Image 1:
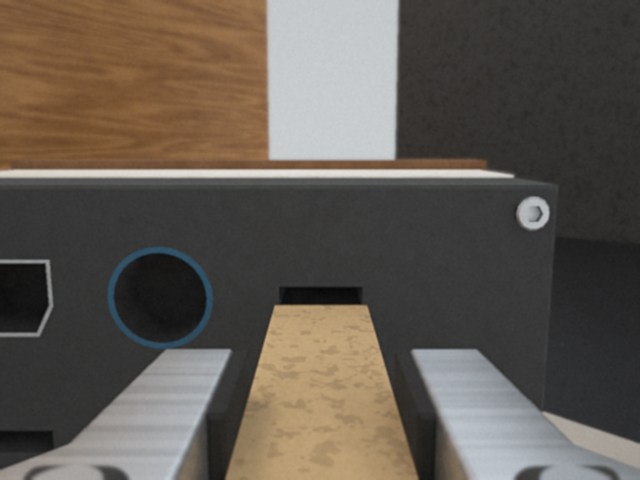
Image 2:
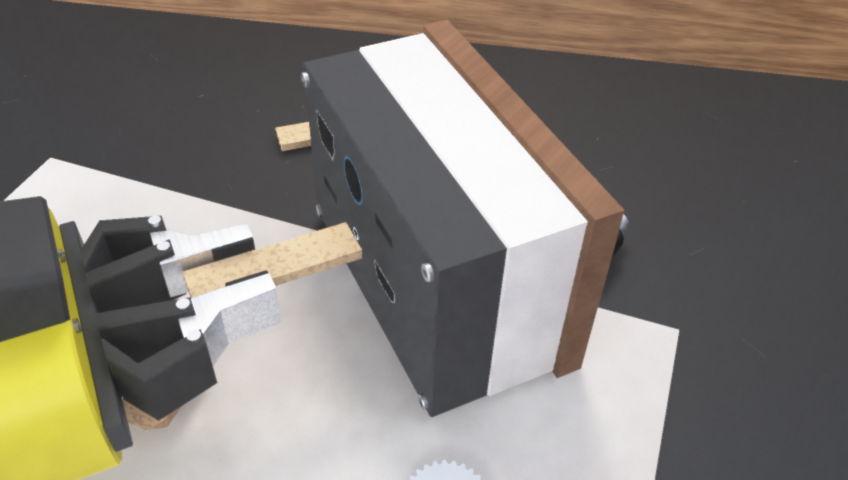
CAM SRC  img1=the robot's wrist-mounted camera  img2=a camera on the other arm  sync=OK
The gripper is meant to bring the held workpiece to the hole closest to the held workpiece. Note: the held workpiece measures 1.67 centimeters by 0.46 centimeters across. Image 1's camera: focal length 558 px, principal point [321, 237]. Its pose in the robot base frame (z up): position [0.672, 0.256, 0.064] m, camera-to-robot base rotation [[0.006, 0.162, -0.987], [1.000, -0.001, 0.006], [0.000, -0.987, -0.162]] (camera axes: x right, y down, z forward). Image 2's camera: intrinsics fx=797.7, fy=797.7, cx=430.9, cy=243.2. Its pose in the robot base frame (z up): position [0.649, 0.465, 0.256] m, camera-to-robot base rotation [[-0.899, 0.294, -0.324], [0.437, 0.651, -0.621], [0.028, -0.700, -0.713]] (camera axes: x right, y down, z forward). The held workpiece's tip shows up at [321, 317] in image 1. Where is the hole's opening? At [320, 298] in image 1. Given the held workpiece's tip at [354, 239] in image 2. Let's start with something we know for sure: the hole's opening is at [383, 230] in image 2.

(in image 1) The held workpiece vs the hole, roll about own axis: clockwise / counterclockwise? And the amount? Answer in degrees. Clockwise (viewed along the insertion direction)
0°
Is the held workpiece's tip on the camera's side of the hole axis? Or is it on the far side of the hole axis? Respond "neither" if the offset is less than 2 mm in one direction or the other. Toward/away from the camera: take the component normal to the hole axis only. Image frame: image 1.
neither
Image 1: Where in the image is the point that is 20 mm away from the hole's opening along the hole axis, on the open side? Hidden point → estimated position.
[320, 330]
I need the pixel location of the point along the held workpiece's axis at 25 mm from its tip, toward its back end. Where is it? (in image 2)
[293, 258]
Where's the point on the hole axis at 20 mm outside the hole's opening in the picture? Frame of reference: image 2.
[336, 245]
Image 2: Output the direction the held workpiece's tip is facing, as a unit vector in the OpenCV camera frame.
[0.90, -0.29, 0.32]
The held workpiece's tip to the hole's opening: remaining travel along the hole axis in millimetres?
12.5 mm
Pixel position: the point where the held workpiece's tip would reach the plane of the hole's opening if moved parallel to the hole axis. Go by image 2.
[383, 230]
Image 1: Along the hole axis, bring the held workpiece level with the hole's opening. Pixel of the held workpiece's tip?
[321, 298]
